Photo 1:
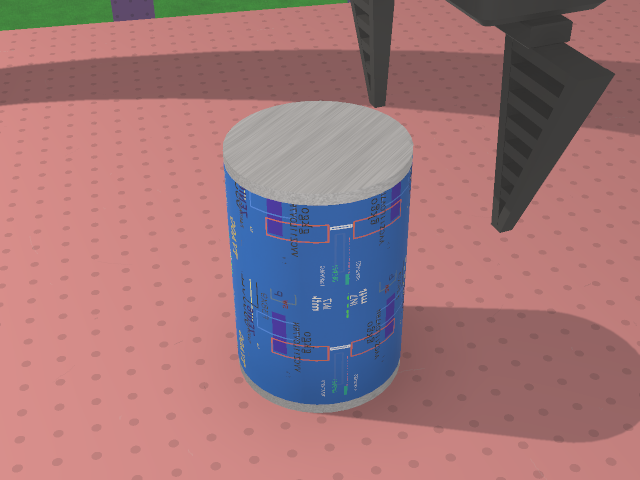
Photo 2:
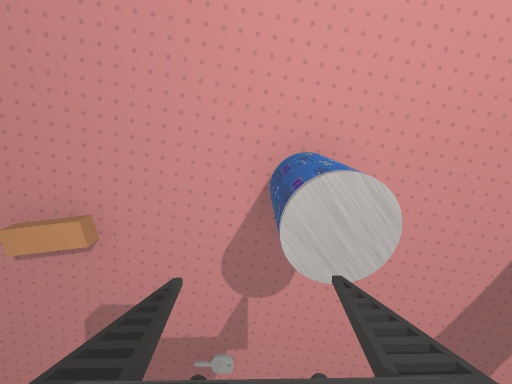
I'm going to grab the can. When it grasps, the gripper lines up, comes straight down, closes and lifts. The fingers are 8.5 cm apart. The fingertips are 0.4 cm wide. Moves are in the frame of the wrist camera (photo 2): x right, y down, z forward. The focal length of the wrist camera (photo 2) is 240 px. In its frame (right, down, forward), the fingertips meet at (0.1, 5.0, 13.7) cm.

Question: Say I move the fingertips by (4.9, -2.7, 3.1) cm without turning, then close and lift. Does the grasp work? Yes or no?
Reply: Yes
